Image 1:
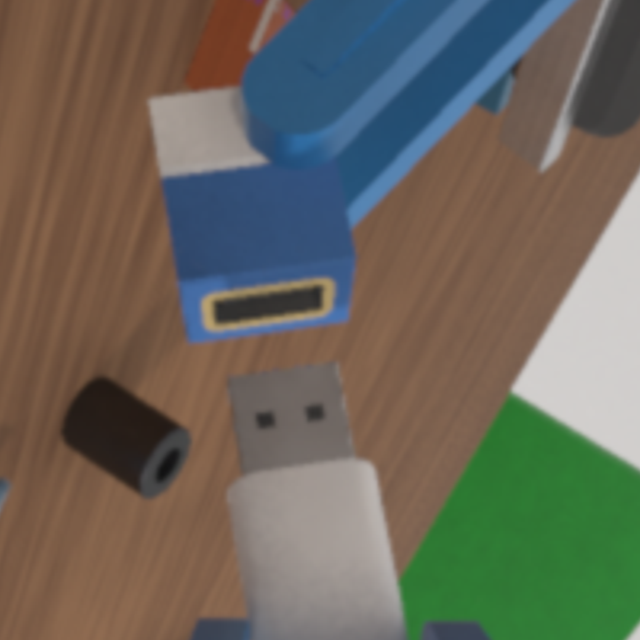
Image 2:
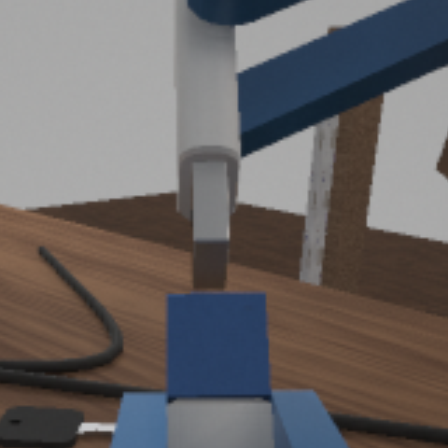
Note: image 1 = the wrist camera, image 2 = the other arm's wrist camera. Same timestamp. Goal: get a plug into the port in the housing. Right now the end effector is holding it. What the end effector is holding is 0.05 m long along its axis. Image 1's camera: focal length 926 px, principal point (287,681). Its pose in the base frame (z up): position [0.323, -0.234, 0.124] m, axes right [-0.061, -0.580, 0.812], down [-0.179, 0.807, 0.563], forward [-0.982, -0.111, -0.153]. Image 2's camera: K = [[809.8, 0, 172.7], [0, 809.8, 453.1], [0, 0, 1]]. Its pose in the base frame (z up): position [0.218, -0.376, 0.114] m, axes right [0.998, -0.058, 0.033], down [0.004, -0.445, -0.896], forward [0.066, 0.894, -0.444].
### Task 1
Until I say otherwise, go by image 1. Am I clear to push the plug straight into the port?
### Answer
Yes. It's lined up and straight, so guide it straight in.

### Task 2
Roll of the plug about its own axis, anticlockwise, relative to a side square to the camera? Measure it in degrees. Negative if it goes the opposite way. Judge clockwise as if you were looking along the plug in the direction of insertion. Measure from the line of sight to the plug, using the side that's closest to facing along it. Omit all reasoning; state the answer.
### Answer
-6

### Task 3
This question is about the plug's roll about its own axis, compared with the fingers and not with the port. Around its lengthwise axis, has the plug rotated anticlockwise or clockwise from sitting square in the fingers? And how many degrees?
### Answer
1° clockwise

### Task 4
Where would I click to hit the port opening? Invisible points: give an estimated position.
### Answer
(268,305)

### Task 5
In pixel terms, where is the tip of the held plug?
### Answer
(281,378)

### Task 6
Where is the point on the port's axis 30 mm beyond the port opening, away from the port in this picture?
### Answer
(313,560)

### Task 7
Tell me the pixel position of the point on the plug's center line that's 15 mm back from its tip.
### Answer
(304,506)

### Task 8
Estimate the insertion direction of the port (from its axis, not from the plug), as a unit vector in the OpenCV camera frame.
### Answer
[-0.16, -0.97, 0.19]

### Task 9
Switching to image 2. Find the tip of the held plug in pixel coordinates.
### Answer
(210,267)

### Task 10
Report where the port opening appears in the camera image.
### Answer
(212,329)

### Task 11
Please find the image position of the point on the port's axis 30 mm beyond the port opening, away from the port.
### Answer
(206,134)

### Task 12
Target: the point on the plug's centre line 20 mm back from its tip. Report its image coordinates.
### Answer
(206,140)

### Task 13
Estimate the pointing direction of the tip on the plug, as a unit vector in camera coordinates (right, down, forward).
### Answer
[0.01, 0.95, -0.32]

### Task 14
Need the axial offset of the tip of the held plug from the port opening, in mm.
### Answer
9

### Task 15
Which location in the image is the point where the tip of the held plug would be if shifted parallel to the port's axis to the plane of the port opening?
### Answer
(212,329)

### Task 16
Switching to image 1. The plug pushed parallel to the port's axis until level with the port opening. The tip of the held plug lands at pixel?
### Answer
(268,305)
